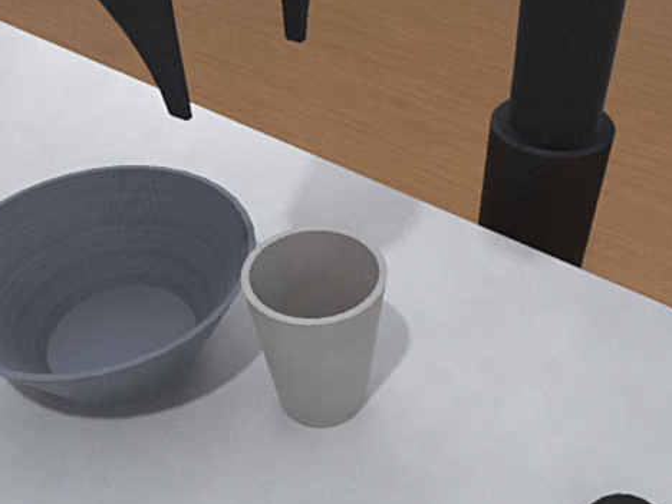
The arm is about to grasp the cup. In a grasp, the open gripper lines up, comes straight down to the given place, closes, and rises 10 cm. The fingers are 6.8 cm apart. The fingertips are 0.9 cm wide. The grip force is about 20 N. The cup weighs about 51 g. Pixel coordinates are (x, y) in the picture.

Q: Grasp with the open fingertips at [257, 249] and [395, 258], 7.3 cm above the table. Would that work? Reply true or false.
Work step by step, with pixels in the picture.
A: Way in: clear.
The fingers overlap it by 1.3 cm from their tips.
They meet a corner or a slope.
That's too steep for friction to hold.
Answer: false
